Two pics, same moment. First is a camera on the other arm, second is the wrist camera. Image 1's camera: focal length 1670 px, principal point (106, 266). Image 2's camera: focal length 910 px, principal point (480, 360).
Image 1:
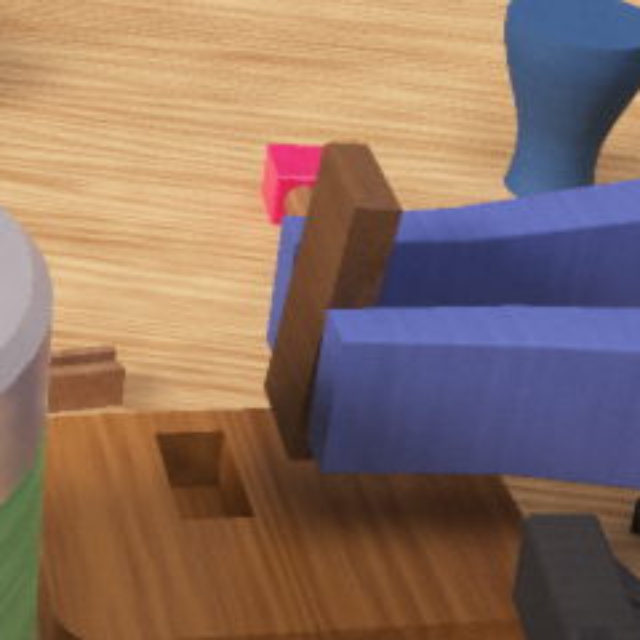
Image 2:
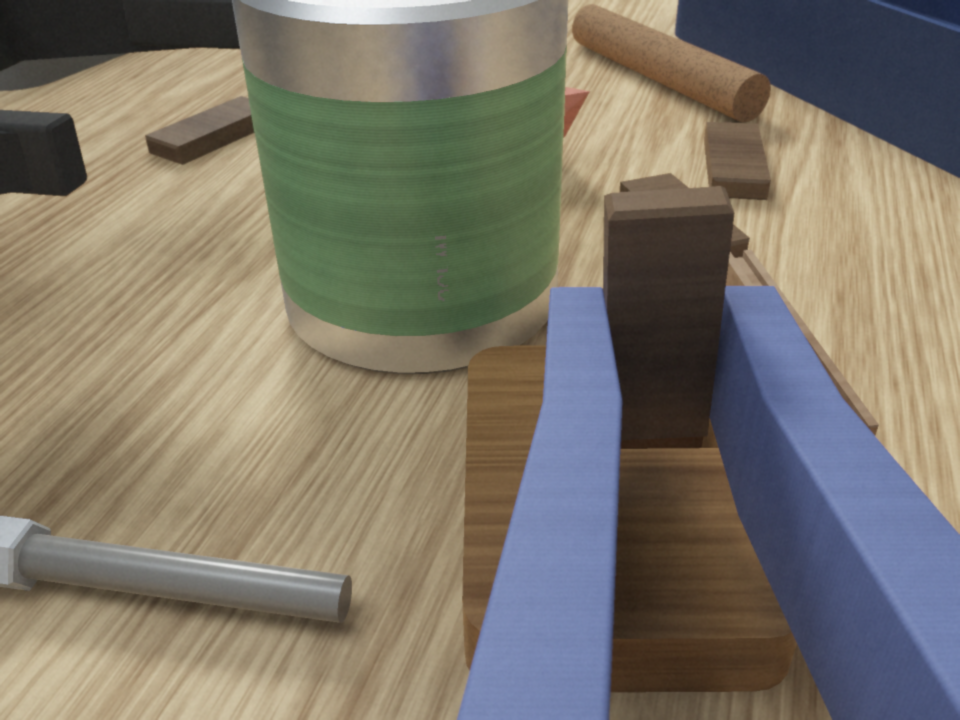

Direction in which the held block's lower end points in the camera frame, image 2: [0.08, 0.75, 0.65]
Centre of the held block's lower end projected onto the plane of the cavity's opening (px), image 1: (286, 484)
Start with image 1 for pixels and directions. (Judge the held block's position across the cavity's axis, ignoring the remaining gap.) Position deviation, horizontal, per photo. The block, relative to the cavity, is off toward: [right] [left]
Right
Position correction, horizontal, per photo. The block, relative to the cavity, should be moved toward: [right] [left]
Left
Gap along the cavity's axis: 9.9 mm
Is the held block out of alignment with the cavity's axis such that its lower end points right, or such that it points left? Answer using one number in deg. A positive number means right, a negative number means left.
-5
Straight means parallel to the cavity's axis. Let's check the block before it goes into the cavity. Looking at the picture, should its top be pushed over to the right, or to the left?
Left
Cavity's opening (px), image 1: (203, 473)
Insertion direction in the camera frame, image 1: [-0.06, 0.86, 0.50]
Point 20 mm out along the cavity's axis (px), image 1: (216, 355)
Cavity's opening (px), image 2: (656, 428)
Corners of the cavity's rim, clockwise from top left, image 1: (154, 433), (224, 430), (255, 516), (180, 520)
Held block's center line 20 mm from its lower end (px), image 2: (659, 328)
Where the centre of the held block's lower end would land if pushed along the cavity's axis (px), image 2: (647, 474)
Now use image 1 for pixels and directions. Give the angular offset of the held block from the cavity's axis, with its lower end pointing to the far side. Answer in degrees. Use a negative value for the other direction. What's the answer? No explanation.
2
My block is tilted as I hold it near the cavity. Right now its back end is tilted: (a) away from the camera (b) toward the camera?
b
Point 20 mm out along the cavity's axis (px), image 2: (668, 332)
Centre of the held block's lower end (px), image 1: (295, 427)
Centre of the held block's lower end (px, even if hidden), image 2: (653, 428)
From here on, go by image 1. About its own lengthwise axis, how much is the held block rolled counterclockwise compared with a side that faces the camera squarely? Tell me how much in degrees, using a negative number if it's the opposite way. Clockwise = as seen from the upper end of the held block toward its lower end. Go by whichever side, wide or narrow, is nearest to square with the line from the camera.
22
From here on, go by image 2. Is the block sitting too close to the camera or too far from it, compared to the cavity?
Too close
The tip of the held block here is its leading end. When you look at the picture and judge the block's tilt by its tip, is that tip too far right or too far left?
The tip is too far right.
